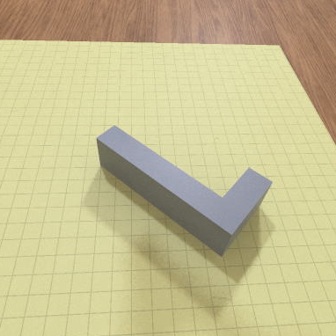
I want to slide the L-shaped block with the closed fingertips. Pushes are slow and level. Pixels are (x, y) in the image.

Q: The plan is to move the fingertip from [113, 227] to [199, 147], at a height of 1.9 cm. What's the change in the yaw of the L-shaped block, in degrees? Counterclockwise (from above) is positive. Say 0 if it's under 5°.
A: -31
